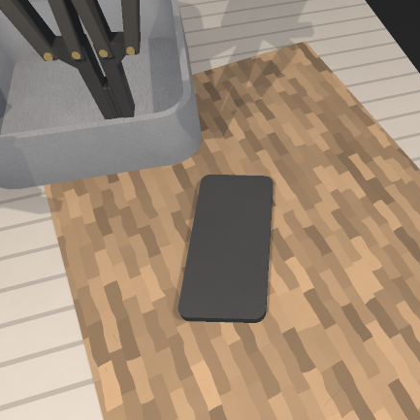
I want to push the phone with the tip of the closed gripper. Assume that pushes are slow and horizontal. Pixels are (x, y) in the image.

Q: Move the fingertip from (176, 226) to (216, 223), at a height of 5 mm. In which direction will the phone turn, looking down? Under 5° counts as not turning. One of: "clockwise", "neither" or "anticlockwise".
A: clockwise
